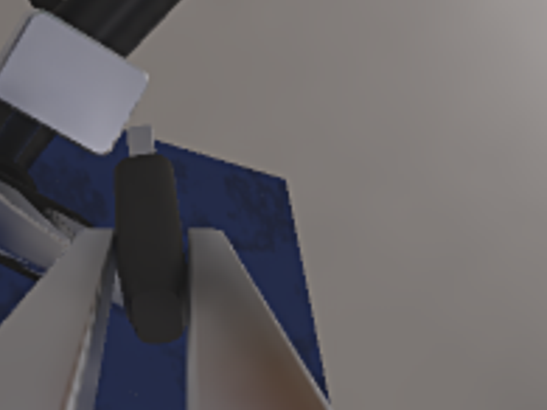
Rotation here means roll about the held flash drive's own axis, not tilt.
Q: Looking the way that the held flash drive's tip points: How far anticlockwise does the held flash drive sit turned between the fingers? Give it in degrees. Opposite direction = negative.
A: 5.3
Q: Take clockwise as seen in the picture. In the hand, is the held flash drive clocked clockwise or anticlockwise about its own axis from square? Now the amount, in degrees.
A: 5.3° anticlockwise
